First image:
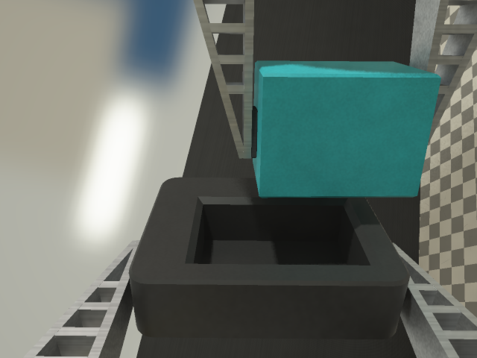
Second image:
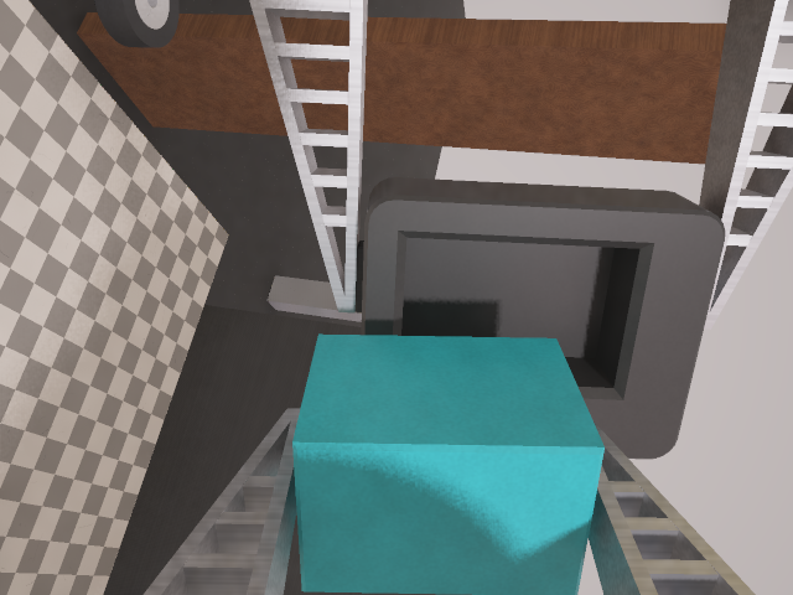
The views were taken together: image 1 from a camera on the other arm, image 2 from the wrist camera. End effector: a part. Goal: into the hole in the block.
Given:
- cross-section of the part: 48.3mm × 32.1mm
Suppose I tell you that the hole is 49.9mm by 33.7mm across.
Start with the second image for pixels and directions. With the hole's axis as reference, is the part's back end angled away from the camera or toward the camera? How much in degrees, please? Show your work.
Leading end at x=434, y=400
30 mm back along its center line: x=441, y=498
If it were straight, that would be at x=442, y=488
The difference has a component of 9.3 px away from the camera
At about 4.82 px/mm, that's 9.3 / 4.82 = 1.9 mm
Its back end leans asin(1.9 / 30) = 4° that way, so its leading end points toward the camera
So: Away, 4°

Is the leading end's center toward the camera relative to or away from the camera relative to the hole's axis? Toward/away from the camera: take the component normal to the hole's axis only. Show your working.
The second image: leading end at x=434, y=400, hole at x=516, y=319
The first image: leading end at x=326, y=178, hole at x=277, y=226
Let g be the gap along the axis, d the offset away from the second image's camera, and s the offset to the right in the second image
s ≈ -21.3 mm
In the second image it looks 9.4 mm out along the axis: 0.42 g + 0.89 d + 0.16 s = 9.4
In the first image it looks 17.5 mm out along the axis: 0.84 g + 0.5 d - 0.22 s = 17.5
Solving: g = 9.3 mm, d = 10.0 mm
So: Away

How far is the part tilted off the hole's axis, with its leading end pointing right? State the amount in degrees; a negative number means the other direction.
1

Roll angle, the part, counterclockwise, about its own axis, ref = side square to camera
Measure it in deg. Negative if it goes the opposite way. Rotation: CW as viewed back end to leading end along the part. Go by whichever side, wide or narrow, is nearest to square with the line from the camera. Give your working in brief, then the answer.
Across its leading end, its midline runs from x=325, y=398 to x=543, y=402
Square to the camera, that would run from x=326, y=408 to x=543, y=392
So it's rolled about 6° clockwise
So: -6

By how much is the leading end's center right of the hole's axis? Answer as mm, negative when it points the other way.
-21.3

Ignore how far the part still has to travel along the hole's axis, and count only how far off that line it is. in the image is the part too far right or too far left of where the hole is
too far left

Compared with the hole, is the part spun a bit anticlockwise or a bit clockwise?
anticlockwise

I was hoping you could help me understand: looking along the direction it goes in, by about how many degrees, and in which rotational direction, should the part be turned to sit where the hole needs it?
2° clockwise
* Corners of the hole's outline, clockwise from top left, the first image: x=202, y=199, x=343, y=200, x=372, y=260, x=192, y=259
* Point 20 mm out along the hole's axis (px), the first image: x=281, y=169
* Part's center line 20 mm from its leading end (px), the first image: x=332, y=120
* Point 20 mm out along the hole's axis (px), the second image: x=533, y=360
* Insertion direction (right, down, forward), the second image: [0.00, -0.36, 0.93]
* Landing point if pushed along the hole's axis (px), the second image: x=432, y=379
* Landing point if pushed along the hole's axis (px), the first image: x=323, y=202

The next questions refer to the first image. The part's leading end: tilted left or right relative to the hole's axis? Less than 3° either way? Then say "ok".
ok

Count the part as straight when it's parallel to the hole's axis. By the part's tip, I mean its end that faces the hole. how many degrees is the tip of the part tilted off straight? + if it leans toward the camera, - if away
+4°

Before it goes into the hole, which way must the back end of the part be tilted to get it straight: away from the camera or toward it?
The back end must be tilted 4° toward the camera.
